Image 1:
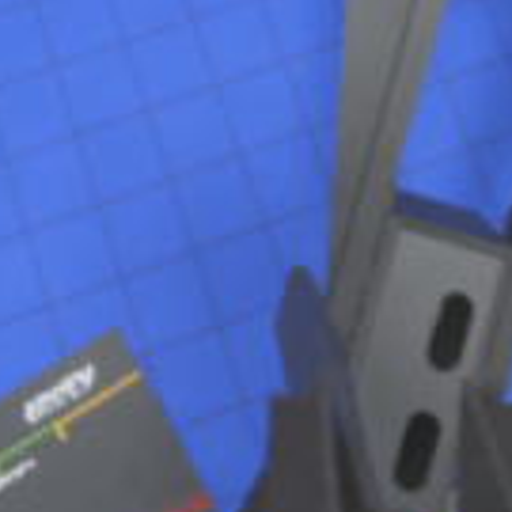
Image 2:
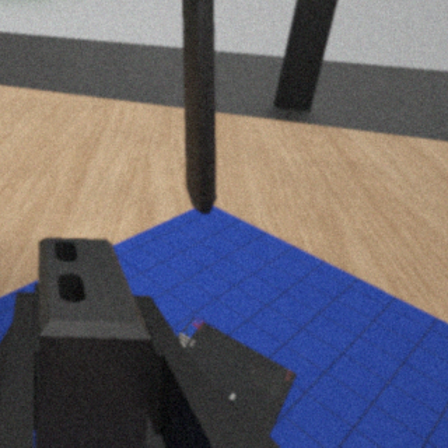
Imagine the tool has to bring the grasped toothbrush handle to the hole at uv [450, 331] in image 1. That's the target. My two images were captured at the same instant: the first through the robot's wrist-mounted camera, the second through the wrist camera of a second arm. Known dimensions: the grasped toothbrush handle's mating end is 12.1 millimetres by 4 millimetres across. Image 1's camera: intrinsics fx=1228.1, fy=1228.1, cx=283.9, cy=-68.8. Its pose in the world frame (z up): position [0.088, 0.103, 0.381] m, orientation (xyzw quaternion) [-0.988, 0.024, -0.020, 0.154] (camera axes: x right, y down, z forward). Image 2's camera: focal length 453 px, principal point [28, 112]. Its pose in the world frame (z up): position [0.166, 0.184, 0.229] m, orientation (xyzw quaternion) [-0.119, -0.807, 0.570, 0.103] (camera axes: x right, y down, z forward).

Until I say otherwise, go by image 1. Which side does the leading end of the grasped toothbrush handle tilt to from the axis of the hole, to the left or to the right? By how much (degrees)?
left, 5°

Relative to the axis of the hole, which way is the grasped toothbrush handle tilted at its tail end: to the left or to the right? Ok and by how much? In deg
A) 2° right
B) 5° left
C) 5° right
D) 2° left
C
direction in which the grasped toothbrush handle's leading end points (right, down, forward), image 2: [0.06, 0.99, 0.12]
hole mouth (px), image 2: [71, 287]
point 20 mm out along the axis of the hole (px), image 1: [464, 360]
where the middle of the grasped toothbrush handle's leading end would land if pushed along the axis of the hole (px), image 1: [292, 272]
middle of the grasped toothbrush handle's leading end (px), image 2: [200, 209]

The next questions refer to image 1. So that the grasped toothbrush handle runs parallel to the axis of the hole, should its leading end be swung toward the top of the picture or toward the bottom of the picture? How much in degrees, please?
down, 1°

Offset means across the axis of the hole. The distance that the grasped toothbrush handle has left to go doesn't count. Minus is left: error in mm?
-28.2 mm
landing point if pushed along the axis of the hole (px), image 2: [195, 294]
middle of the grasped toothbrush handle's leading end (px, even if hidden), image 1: [291, 297]
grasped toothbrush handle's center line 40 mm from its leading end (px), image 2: [198, 39]

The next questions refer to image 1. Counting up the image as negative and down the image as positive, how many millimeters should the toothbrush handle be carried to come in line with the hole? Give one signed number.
+10.3 mm
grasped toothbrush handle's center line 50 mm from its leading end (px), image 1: [319, 387]

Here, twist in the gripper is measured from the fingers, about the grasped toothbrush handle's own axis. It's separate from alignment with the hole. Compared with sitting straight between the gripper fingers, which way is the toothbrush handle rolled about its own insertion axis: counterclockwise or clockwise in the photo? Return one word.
clockwise

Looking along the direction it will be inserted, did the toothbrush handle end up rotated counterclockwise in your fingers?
No
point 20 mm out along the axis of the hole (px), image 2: [73, 209]
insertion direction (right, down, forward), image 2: [-0.02, 0.99, 0.11]

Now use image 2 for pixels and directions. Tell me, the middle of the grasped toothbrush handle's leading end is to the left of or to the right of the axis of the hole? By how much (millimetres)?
right, 29.7 mm

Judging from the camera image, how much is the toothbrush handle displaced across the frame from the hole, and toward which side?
29.7 mm toward the right
